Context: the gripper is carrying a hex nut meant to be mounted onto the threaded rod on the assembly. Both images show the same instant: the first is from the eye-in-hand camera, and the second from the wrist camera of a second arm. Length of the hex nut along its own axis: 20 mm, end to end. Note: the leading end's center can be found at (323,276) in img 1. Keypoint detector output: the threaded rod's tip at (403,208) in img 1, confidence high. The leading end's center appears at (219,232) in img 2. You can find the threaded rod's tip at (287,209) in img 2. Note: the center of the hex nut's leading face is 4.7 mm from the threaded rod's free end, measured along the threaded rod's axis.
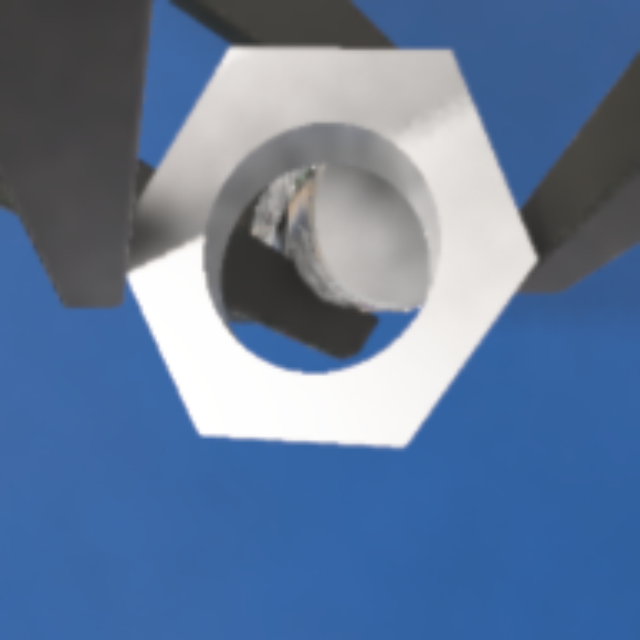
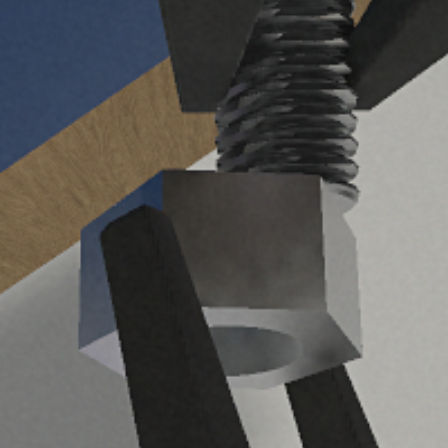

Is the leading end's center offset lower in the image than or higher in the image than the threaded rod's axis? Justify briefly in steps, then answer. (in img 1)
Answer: Leading end at (323,276), threaded rod at (403,208)
Gap along the axis ≈ 4.7 mm
Pushed straight on, it lands at (316,277)
Its miss has a component of 69.0 px toward the bottom of the picture
Scale that way ≈ 8.84 px/mm
Offset = 69.0 / 8.84 = 7.8 mm
So: lower

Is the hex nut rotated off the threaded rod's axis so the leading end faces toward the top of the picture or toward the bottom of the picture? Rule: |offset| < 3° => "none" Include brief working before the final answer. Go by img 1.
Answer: Leading end at (323,276)
20 mm back along its center line: (319,251)
If it were straight, that would be at (358,269)
The difference has a component of 18.0 px toward the top of the picture
At about 10.19 px/mm, that's 18.0 / 10.19 = 1.8 mm
Its back end leans asin(1.8 / 20) = 5° that way, so its leading end points toward the bottom of the picture
So: down

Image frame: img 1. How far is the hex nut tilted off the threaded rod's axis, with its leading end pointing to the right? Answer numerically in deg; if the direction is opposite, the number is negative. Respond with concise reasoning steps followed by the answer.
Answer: Leading end at (323,276)
20 mm back along its center line: (319,251)
If it were straight, that would be at (358,269)
The difference has a component of 38.7 px to the left
At about 9.4 px/mm, that's 38.7 / 9.4 = 4.1 mm
Its back end leans asin(4.1 / 20) = 12° that way, so its leading end points to the right
So: +12

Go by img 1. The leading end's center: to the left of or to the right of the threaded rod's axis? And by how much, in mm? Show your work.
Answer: Leading end at (323,276), threaded rod at (403,208)
Gap along the axis ≈ 4.7 mm
Pushed straight on, it lands at (316,277)
Its miss has a component of 82.3 px to the left
Scale that way ≈ 8.11 px/mm
Offset = 82.3 / 8.11 = 10.1 mm
So: 10.1 mm left

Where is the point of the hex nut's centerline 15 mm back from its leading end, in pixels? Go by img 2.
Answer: (221,320)

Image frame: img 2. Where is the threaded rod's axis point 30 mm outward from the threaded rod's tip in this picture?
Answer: (291,390)

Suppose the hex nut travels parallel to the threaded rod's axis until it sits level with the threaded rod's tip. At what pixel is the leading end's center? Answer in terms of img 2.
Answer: (219,202)

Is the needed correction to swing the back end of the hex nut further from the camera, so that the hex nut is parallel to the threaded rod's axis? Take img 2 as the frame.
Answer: yes

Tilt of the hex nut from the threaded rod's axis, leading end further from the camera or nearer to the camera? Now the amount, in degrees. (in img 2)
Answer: 13° further
